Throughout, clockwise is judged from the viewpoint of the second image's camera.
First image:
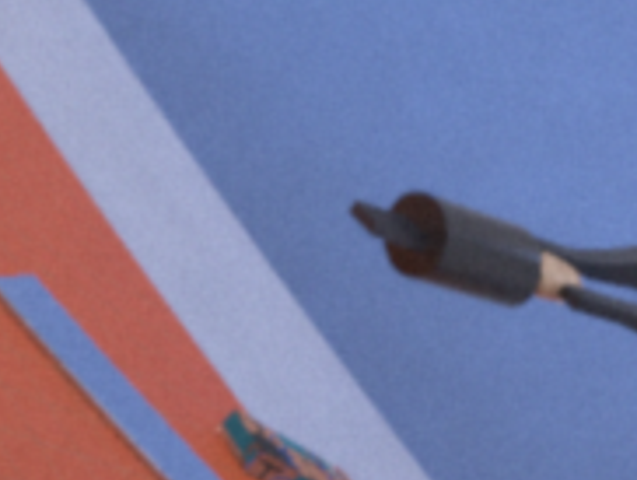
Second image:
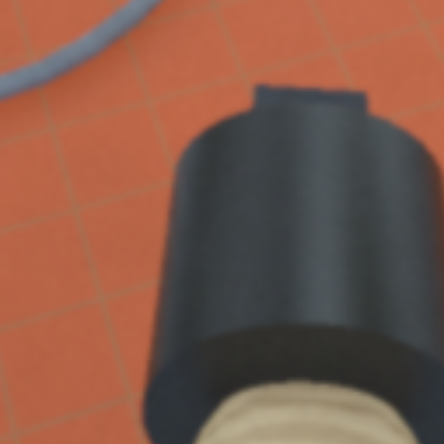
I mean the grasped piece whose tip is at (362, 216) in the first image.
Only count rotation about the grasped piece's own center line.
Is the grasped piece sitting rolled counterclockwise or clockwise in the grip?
clockwise
